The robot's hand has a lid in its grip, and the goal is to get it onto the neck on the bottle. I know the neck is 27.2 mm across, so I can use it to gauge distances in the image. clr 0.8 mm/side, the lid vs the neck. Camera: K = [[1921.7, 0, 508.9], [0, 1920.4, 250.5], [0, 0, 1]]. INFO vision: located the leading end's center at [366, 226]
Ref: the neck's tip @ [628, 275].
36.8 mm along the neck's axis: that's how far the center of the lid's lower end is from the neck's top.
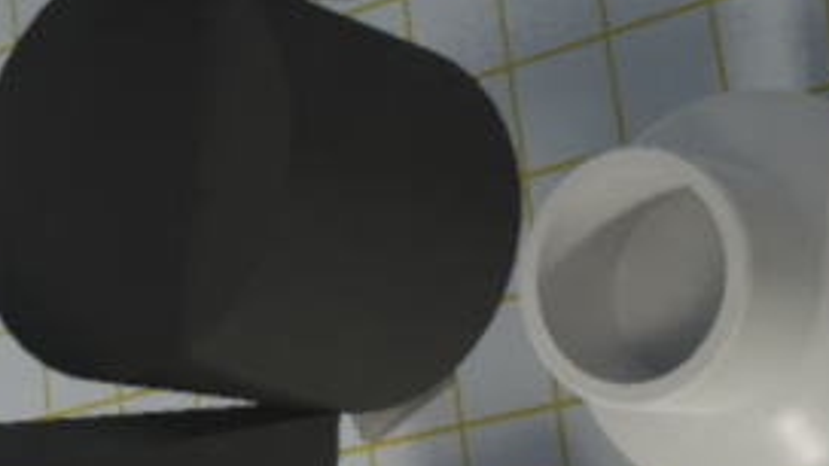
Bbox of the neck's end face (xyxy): [521, 148, 743, 402]
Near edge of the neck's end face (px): [741, 295]
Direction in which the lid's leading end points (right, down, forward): [0.55, 0.15, 0.82]
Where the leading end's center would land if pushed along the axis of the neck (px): [585, 266]
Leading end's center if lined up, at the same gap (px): [414, 236]

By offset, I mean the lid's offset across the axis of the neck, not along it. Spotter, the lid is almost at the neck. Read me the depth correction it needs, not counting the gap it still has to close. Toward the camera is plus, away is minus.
+5.3 mm

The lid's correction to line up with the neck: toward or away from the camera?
Toward

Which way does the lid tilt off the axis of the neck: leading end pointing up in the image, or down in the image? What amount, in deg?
Down, 3 deg

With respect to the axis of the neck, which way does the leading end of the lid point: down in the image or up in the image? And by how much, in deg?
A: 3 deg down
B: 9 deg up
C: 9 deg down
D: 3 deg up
A
